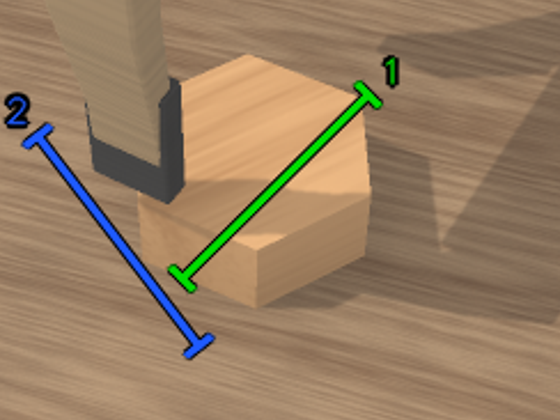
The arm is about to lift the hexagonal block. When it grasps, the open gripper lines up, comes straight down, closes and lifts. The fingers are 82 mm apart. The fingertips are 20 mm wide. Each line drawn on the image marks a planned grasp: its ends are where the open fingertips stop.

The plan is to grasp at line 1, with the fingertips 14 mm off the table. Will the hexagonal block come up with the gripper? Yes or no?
Yes
